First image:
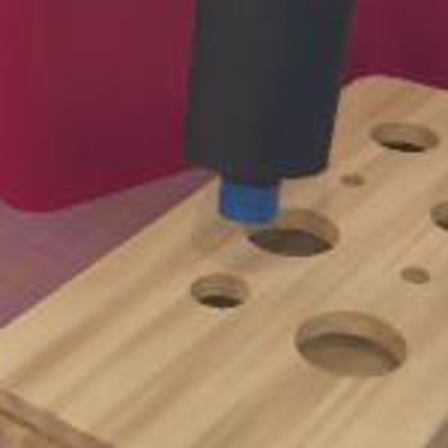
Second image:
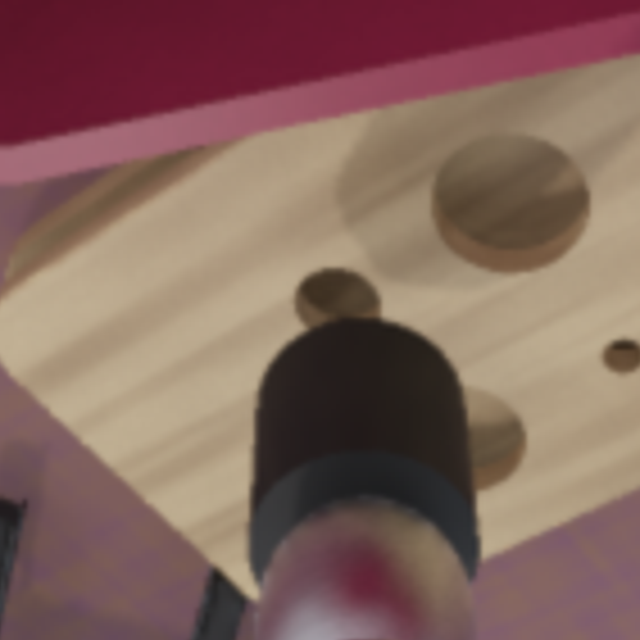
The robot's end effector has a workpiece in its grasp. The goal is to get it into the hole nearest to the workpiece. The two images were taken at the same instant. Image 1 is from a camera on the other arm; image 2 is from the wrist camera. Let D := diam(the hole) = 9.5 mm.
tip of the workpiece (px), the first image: (246, 214)
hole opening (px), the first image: (220, 290)
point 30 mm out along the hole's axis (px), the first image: (237, 100)
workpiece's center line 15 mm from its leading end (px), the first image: (260, 109)
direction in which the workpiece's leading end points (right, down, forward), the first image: [-0.06, 0.85, 0.53]
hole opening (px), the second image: (337, 305)
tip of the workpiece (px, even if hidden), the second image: (359, 371)
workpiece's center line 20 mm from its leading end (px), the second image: (362, 478)
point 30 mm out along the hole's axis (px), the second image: (305, 498)
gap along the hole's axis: 12.0 mm
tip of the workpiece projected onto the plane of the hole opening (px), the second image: (370, 298)
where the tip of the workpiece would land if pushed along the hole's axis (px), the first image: (239, 283)
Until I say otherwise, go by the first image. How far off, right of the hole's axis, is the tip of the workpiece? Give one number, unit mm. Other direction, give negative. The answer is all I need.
2.8
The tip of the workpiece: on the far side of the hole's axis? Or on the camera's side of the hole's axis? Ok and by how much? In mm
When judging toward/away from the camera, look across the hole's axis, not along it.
2.4 mm to the far side
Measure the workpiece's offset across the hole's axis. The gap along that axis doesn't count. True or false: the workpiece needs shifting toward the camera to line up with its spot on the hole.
True
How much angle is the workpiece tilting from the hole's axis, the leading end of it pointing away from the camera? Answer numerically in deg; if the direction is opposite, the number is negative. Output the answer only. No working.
-11
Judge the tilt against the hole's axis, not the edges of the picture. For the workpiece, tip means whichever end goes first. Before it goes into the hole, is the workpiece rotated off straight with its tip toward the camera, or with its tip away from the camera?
It's rotated with its tip toward the camera.
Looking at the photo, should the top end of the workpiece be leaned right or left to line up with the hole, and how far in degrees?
Left, 2°
